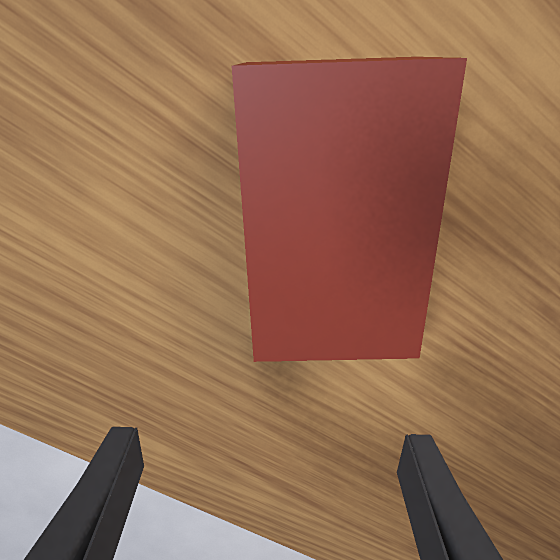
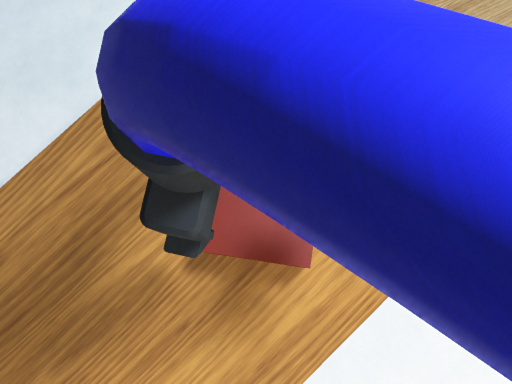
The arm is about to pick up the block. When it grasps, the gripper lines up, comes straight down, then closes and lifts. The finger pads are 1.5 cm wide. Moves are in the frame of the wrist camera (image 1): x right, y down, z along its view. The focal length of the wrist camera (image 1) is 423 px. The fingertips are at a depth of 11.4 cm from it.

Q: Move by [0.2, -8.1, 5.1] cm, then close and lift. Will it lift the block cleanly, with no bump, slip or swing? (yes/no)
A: no

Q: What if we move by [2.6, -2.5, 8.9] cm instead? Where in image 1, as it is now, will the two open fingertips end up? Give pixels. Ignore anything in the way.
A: [256, 322] and [402, 326]

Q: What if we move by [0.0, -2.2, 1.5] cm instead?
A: [156, 356] and [387, 362]

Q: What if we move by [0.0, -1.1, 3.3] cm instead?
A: [172, 379] and [373, 384]

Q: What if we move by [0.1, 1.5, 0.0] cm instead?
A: [146, 503] and [406, 510]
